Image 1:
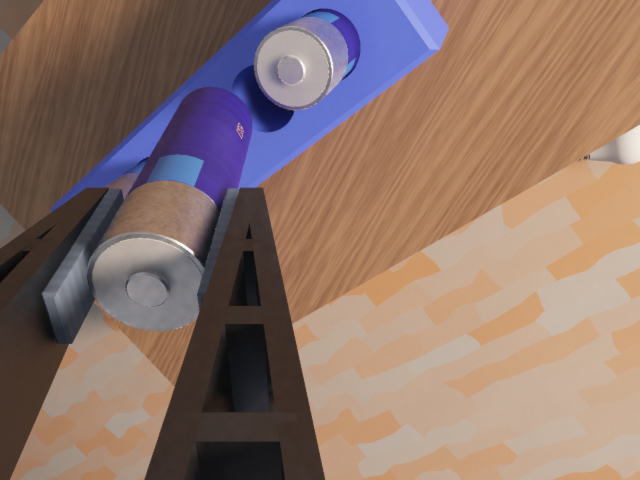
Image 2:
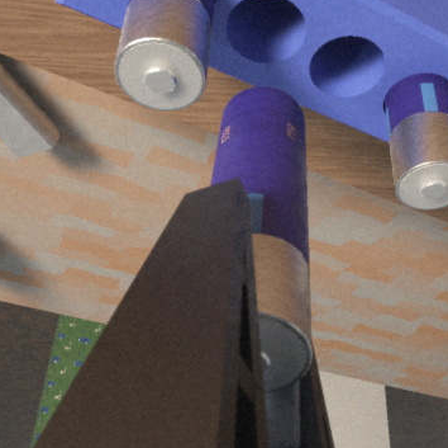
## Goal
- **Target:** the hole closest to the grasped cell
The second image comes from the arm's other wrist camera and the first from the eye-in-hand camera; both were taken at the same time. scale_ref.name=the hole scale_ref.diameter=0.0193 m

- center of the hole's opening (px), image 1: (263, 99)
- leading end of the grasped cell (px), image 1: (214, 123)
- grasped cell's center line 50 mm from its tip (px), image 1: (170, 232)
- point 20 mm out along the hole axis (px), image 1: (237, 118)
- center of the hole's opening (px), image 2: (266, 30)
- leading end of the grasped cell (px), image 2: (263, 124)
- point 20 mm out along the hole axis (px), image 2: (264, 87)
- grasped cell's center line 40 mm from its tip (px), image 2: (255, 243)
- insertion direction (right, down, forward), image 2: [0.01, -0.84, 0.54]
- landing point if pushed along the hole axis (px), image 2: (265, 38)
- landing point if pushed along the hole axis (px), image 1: (255, 95)

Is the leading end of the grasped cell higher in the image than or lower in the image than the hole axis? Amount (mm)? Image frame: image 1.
higher, 1.0 mm

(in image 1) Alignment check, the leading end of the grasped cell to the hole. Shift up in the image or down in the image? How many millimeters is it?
down, 1.0 mm

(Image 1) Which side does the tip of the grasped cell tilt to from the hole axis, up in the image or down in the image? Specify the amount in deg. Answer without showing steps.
up, 5 deg

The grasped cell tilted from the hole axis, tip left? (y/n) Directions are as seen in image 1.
yes

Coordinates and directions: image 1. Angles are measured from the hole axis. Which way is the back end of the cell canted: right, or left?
It's canted right.

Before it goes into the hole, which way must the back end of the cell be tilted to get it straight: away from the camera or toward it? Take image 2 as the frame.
The back end must be tilted 15° away from the camera.

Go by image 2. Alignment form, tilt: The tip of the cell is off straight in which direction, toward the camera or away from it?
The tip is off straight by 15° away from the camera.

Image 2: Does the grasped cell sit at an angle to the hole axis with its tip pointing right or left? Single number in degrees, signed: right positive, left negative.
1
